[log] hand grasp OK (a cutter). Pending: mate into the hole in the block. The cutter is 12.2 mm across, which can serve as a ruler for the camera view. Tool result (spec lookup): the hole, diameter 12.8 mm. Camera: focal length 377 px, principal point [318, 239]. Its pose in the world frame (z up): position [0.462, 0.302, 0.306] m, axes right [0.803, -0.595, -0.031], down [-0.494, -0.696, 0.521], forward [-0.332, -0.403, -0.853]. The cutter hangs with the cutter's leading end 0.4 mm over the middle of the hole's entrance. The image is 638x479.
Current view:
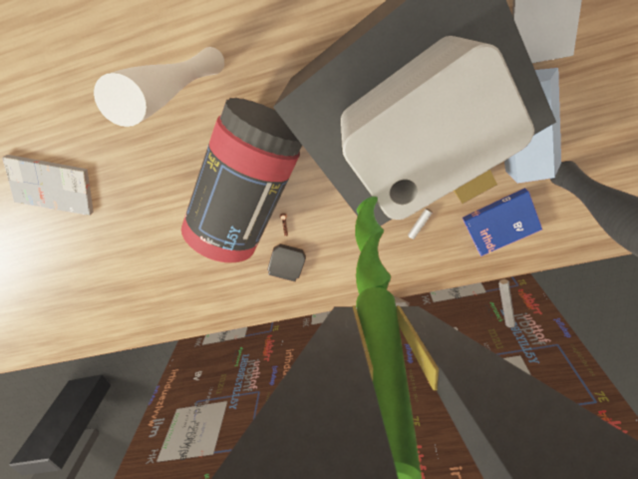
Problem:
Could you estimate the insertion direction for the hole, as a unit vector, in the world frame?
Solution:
[0.00, 0.00, -1.00]

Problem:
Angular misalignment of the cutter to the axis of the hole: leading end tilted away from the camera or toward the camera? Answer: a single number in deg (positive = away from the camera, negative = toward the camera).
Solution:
0

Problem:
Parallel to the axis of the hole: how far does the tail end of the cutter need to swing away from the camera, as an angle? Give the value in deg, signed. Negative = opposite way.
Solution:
0

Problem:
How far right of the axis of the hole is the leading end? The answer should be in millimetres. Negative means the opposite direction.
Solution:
-17.3

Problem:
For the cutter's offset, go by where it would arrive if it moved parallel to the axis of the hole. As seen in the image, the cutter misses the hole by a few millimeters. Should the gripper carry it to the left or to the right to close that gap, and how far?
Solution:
To the right, 17.3 mm

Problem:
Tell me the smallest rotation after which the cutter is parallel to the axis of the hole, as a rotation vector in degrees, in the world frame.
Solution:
[1, 2, 0]

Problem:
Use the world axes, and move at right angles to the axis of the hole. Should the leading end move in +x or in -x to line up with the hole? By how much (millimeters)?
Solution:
+x, 16.7 mm

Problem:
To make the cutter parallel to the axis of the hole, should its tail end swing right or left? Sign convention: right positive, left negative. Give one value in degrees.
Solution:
+2

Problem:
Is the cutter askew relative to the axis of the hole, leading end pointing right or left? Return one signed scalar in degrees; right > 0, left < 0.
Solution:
+2

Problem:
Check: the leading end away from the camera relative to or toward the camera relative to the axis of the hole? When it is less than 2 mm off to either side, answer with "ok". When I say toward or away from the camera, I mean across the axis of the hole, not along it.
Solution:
ok

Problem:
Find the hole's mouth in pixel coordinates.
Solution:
[403, 192]

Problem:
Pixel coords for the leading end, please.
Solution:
[367, 204]

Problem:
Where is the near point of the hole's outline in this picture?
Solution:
[400, 179]

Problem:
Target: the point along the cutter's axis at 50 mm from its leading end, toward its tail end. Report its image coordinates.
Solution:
[372, 268]

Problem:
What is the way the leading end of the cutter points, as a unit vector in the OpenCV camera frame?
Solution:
[0.07, -0.53, 0.84]

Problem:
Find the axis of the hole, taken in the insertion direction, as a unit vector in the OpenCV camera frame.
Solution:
[0.03, -0.52, 0.85]

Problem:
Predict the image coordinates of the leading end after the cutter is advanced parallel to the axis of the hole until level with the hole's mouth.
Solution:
[367, 204]

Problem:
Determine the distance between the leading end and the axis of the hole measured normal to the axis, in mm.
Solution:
17.3 mm

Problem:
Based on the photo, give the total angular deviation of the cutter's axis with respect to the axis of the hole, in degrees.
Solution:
2 degrees
